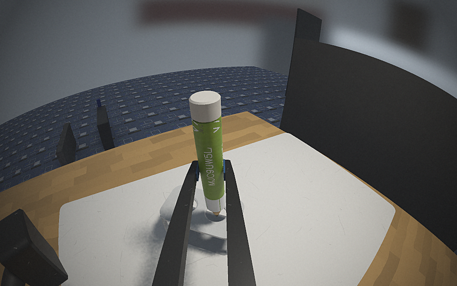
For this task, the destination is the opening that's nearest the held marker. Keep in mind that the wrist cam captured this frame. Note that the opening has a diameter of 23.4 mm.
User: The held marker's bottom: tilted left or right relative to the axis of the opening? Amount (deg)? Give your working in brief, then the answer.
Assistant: Bottom at (217,215)
50 mm back along its center line: (213,186)
If it were straight, that would be at (218,182)
The difference has a component of 4.4 px left
At about 1.15 px/mm, that's 4.4 / 1.15 = 3.8 mm
Its rear end leans asin(3.8 / 50) = 4° that way, so its bottom points right
Answer: right, 4 degrees

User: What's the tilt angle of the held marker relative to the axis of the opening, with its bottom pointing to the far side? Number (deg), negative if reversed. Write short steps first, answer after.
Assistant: If it were straight, the held marker would be seen about 36° from end-on
It's seen about 30° from end-on
Its rear end leans 36 - 30 = 6° to the near side, so its bottom points to the far side
Answer: 6

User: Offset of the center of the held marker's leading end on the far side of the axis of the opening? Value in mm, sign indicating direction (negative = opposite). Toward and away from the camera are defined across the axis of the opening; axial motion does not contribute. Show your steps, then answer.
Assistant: Bottom at (217,215), opening at (216,212)
Gap along the axis ≈ 1.9 mm
Pushed straight in, it lands at (216,216)
Its miss has a component of 4.3 px to the near side
Scale that way ≈ 0.73 px/mm
Offset = 4.3 / 0.73 = 5.9 mm
Answer: -5.9

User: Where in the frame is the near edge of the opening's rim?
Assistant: (215,221)

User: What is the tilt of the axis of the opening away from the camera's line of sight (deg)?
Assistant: 37 degrees

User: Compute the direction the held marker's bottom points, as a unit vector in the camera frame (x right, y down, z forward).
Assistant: [0.01, 0.76, 0.65]
